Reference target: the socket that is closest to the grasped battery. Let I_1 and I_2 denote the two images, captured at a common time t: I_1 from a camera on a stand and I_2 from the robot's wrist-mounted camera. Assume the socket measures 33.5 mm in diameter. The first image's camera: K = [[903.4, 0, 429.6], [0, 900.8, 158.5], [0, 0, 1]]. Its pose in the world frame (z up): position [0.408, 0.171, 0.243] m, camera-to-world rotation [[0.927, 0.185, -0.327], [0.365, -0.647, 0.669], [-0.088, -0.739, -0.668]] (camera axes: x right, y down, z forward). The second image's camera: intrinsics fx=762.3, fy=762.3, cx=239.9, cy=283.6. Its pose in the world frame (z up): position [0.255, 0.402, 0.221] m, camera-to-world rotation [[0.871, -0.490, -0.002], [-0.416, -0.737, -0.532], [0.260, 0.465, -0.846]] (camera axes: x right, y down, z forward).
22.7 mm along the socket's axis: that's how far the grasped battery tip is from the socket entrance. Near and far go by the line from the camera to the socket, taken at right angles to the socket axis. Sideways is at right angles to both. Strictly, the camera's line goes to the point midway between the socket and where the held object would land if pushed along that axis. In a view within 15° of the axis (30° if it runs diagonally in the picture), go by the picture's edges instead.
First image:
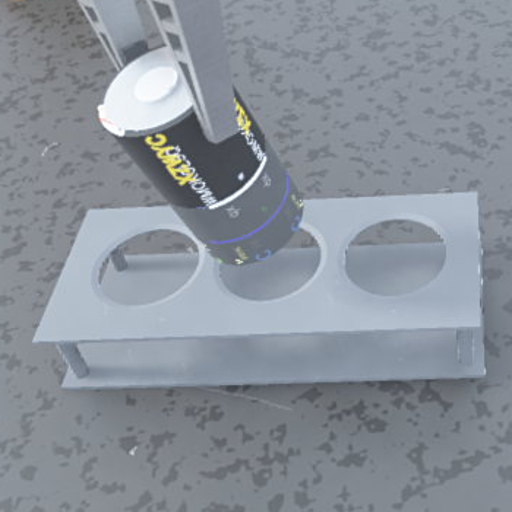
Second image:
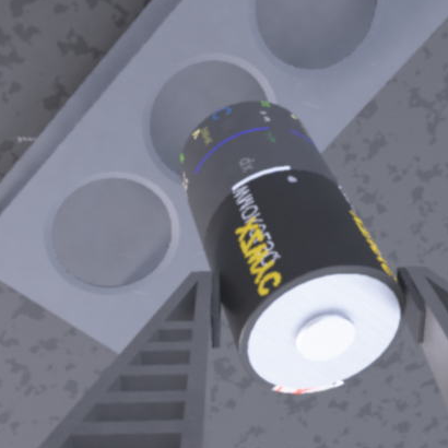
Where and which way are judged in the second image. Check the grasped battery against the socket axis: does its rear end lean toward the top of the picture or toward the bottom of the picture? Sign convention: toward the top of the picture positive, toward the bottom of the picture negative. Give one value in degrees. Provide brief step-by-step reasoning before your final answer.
Tip at (245,161)
50 mm back along its center line: (307,296)
If it were straight, that would be at (315,248)
The difference has a component of 50.3 px toward the bottom of the picture
At about 4.57 px/mm, that's 50.3 / 4.57 = 11.0 mm
Its rear end leans asin(11.0 / 50) = 13° that way, so its tip points toward the top of the picture
=> -13
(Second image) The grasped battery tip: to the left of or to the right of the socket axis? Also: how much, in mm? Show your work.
Tip at (245,161), socket at (211,124)
Gap along the axis ≈ 22.7 mm
Pushed straight in, it lands at (223,133)
Its miss has a component of 11.1 px right
Scale that way ≈ 3.63 px/mm
Offset = 11.1 / 3.63 = 3.1 mm
=> 3.1 mm right
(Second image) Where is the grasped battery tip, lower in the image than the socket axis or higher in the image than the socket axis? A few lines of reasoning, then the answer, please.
Tip at (245,161), socket at (211,124)
Gap along the axis ≈ 22.7 mm
Pushed straight in, it lands at (223,133)
Its miss has a component of 10.2 px toward the bottom of the picture
Scale that way ≈ 3.63 px/mm
Offset = 10.2 / 3.63 = 2.8 mm
=> Lower
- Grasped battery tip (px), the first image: (253,220)
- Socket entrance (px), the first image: (270,259)
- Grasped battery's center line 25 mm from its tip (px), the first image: (218,170)
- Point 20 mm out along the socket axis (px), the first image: (257,216)
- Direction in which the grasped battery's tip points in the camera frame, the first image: [0.26, 0.62, 0.74]
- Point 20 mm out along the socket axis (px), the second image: (230,148)
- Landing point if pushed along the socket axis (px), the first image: (268,268)
